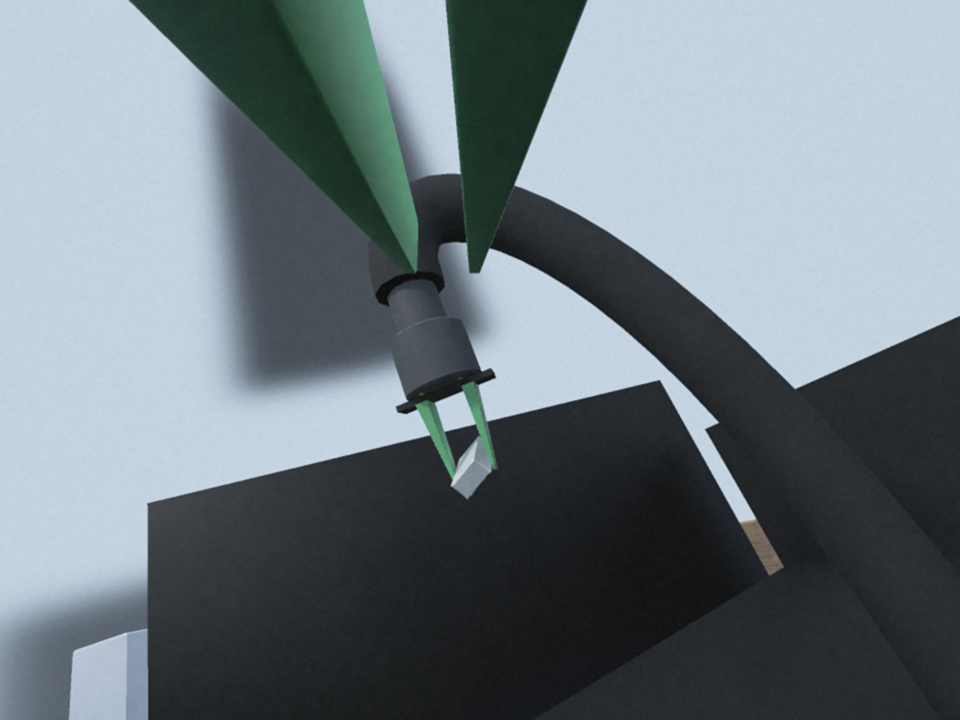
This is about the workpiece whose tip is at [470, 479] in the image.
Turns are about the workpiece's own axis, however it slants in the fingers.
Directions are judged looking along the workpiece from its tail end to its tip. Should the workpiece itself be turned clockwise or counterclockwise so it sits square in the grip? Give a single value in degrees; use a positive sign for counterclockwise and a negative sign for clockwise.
29
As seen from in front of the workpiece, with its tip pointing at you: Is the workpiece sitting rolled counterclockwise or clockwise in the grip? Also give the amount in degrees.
Counterclockwise, 29°
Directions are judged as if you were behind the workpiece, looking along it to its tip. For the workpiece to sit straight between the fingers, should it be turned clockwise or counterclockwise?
Counterclockwise
